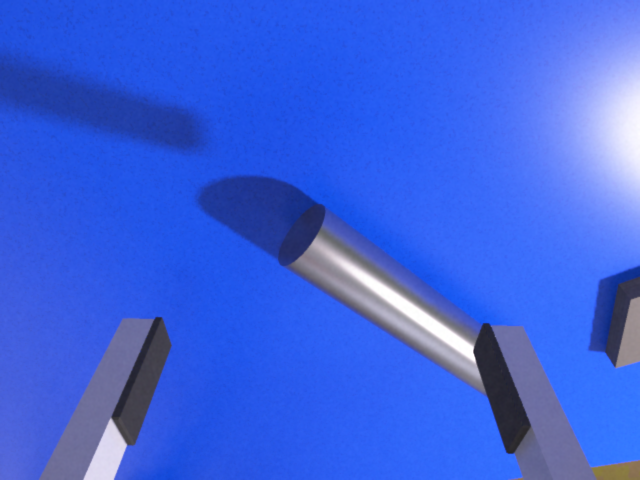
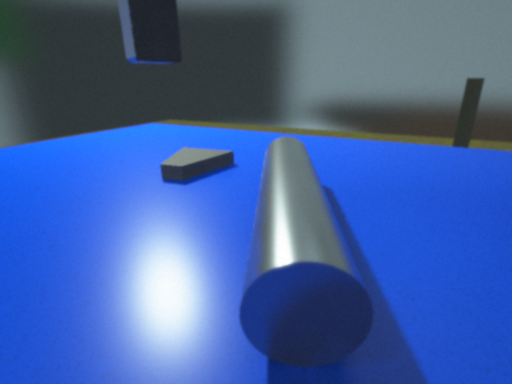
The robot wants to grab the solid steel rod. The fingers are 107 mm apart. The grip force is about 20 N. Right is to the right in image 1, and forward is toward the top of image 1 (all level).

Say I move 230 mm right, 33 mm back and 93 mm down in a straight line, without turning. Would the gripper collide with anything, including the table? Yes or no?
Yes
